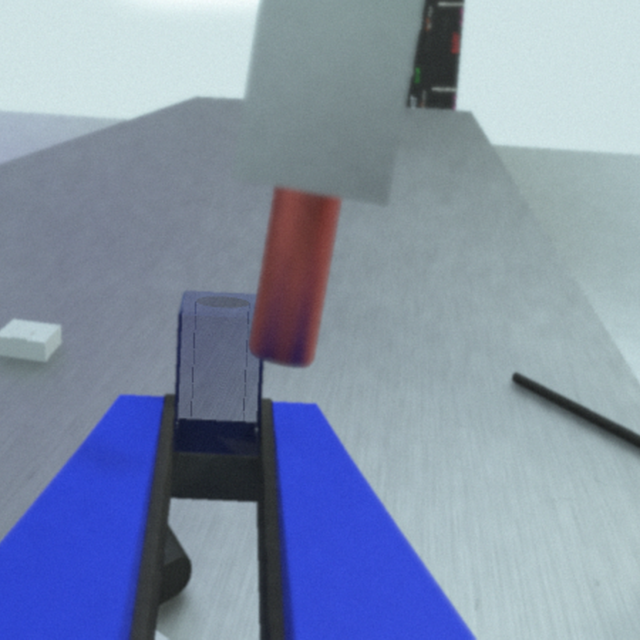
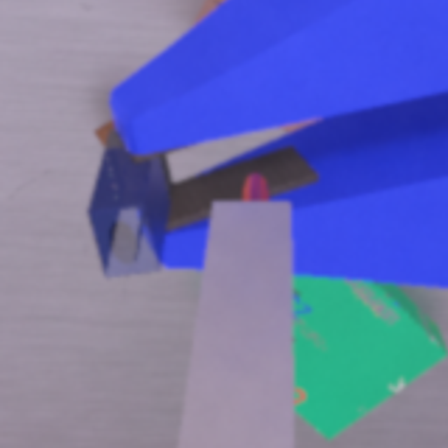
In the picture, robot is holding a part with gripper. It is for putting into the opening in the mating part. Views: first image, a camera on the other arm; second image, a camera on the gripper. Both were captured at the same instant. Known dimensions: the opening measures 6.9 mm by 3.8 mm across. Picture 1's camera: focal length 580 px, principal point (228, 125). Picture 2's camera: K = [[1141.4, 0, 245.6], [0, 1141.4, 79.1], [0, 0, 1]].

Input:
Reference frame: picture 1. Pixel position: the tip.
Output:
(280, 357)
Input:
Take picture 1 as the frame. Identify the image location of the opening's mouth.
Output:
(222, 302)
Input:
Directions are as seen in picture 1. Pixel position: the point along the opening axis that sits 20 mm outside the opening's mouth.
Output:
(229, 148)
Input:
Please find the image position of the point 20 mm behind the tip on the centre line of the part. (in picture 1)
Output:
(314, 153)
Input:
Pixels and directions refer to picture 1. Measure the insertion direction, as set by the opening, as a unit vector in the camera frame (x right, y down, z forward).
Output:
[-0.04, 1.00, 0.07]
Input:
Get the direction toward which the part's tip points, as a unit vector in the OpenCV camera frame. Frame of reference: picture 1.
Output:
[-0.15, 0.99, 0.08]
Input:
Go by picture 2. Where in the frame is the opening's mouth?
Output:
(123, 243)
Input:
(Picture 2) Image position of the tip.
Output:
(256, 194)
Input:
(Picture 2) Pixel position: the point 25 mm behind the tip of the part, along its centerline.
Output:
(250, 289)
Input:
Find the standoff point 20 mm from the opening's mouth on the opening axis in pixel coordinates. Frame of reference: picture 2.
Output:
(104, 335)
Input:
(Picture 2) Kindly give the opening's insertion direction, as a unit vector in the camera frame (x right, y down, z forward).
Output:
[0.02, -0.42, 0.91]
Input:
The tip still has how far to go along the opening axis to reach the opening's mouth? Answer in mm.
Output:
2.1 mm
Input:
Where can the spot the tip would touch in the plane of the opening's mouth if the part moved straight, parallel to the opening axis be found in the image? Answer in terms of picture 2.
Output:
(256, 186)
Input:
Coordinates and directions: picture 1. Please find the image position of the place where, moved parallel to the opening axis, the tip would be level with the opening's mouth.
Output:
(279, 379)
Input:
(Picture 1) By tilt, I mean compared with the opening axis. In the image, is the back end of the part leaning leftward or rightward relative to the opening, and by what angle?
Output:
Rightward, 6°
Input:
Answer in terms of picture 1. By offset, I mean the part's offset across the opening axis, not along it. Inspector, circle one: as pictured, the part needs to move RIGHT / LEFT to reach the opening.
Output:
Left
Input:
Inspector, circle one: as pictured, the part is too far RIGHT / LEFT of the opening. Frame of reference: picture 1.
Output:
Right
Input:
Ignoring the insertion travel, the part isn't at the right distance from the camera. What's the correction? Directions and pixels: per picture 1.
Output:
Move it farther from the camera.
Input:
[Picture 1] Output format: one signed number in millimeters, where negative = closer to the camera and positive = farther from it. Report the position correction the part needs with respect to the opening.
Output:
18.8
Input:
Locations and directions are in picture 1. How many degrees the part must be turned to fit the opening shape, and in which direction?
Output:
10° counterclockwise
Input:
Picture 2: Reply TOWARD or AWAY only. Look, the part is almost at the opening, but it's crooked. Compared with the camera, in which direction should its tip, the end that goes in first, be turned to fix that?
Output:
TOWARD
